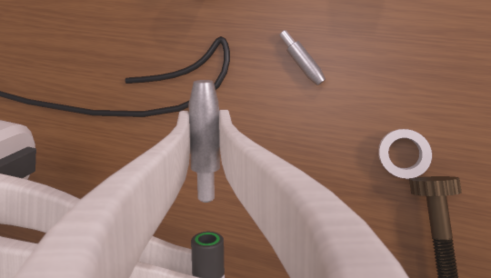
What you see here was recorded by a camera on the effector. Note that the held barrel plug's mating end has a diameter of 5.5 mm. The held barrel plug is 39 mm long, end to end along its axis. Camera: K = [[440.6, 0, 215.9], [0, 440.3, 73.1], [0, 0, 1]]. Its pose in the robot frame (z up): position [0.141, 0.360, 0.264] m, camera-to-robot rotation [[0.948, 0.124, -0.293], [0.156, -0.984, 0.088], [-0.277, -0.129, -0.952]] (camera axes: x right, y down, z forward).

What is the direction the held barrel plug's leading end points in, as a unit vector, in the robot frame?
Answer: [0.10, -0.96, -0.27]
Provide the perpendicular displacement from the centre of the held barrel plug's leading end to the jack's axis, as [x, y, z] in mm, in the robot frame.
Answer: [0.0, 0.1, -0.2]
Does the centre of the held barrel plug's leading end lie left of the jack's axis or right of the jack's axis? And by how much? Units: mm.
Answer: 0 mm
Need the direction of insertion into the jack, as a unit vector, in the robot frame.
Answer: [0.10, -0.96, -0.27]
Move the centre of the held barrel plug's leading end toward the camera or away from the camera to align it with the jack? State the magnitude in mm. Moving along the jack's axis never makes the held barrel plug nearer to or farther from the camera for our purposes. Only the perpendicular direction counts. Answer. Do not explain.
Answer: 0 mm
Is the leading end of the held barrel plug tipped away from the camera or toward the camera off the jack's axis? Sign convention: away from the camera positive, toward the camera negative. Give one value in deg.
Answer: 0
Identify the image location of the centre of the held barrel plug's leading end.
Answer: [206, 199]
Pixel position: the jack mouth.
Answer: [207, 238]
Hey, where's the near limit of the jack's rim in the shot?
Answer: [207, 243]
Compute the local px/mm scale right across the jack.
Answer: 3.0
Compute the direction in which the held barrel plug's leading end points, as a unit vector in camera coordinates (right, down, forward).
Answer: [0.02, 0.99, 0.15]
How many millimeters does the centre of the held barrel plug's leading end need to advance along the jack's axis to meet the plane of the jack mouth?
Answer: 14 mm
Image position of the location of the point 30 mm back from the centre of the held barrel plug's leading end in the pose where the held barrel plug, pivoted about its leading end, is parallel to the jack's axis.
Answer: [203, 110]
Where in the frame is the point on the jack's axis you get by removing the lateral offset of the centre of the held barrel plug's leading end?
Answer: [206, 199]
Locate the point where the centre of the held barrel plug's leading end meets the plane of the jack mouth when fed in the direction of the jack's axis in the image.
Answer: [207, 239]
